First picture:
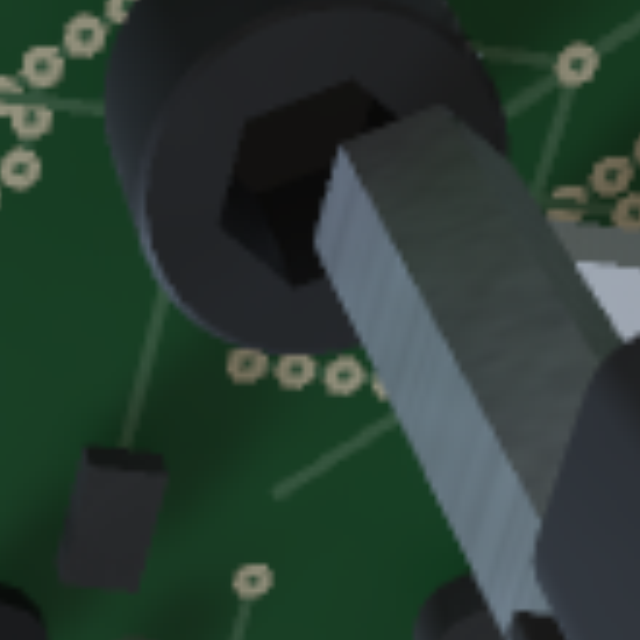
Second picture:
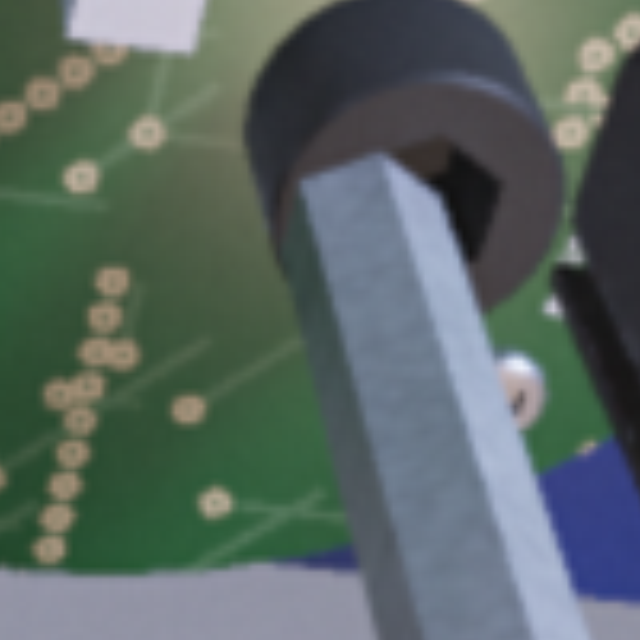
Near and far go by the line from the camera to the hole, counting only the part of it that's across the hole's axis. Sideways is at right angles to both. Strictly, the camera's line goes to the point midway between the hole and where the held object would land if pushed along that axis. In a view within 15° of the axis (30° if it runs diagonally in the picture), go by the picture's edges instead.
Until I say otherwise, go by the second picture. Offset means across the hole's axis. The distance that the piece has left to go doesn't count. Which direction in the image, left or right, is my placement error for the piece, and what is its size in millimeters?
Left, 3 mm
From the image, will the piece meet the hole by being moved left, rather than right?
No
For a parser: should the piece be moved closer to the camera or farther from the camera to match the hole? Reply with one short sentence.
It should be moved farther from the camera.
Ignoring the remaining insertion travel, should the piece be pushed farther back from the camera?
Yes.
